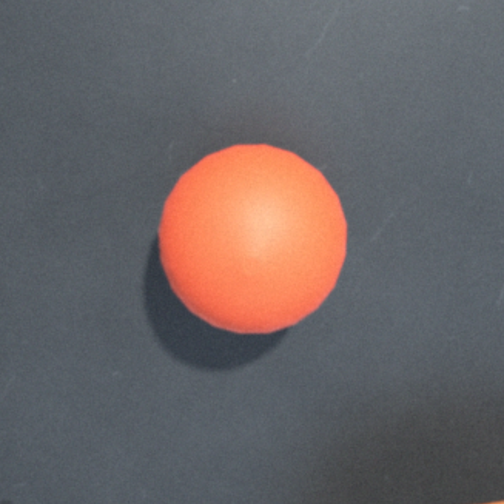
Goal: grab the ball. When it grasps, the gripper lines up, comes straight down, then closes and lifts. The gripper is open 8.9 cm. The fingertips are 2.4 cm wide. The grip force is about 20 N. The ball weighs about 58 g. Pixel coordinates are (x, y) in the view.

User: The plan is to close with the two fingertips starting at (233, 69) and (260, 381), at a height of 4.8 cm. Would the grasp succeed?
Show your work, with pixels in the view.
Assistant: Way in: clear.
The fingers overlap it by 0.9 cm from their tips.
They meet a corner or a slope.
That's too steep for friction to hold.
Answer: No
